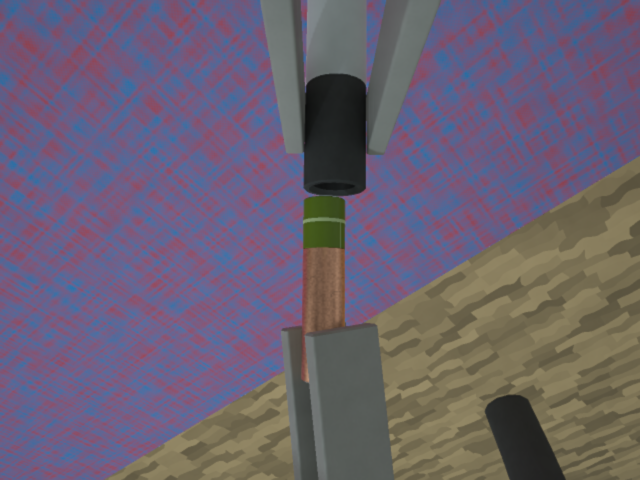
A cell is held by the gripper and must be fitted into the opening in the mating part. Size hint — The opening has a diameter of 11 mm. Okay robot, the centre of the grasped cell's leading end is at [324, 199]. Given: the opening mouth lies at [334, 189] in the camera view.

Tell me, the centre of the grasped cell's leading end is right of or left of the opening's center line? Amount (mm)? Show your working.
Leading end at [324, 199], opening at [334, 189]
Gap along the axis ≈ 3.4 mm
Pushed straight in, it lands at [324, 186]
Its miss has a component of 10.0 px left
Scale that way ≈ 3.91 px/mm
Offset = 10.0 / 3.91 = 2.6 mm
So: left, 2.6 mm
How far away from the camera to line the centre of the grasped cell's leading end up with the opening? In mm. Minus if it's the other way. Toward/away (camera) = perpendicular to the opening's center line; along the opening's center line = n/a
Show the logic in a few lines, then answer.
Leading end at [324, 199], opening at [334, 189]
Gap along the axis ≈ 3.4 mm
Pushed straight in, it lands at [324, 186]
Its miss has a component of 3.3 px towards the camera
Scale that way ≈ 0.99 px/mm
Offset = 3.3 / 0.99 = 3.3 mm
So: 3.3
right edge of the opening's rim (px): [355, 189]
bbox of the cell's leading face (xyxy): [304, 195, 344, 203]
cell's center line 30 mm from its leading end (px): [323, 320]
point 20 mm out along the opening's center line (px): [333, 266]
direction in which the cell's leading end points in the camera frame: [0.01, -0.99, 0.12]
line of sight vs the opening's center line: 76°
